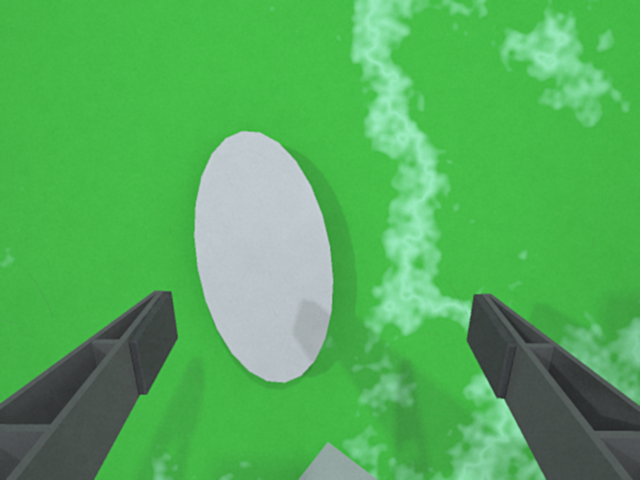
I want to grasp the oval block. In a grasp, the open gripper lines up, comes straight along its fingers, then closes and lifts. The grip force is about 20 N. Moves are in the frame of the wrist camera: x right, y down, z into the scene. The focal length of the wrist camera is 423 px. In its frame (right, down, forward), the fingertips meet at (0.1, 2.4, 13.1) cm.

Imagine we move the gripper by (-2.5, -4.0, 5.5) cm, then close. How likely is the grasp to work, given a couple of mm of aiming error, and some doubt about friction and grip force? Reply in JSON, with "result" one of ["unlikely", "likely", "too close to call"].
{"result": "too close to call"}

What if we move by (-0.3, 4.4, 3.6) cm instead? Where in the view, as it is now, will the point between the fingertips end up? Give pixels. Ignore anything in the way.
(314, 410)
